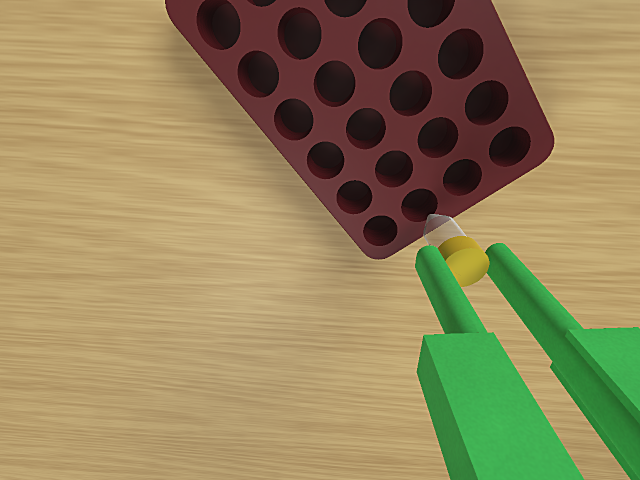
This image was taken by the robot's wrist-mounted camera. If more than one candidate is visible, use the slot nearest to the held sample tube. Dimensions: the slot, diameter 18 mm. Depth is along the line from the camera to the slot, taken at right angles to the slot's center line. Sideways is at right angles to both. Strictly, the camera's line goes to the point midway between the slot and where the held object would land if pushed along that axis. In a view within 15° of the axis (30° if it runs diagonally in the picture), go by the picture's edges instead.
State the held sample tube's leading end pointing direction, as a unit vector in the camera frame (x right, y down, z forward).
[-0.02, -0.54, 0.84]

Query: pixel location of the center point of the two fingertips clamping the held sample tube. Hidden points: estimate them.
[459, 256]

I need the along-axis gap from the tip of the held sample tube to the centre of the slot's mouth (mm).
5

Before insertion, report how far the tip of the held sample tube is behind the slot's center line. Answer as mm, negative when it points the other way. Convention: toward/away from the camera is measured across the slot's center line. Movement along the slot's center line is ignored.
6

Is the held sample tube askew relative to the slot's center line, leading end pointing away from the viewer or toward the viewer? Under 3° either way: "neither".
toward

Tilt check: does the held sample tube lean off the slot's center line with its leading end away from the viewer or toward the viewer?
toward

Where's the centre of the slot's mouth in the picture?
[419, 205]

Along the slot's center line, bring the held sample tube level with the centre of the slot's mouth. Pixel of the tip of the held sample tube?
[428, 212]

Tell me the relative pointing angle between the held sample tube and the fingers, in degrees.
0

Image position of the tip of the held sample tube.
[431, 217]

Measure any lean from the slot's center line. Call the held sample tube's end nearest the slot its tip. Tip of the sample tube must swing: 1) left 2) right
2

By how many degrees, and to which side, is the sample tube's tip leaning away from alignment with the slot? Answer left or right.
2 degrees, left
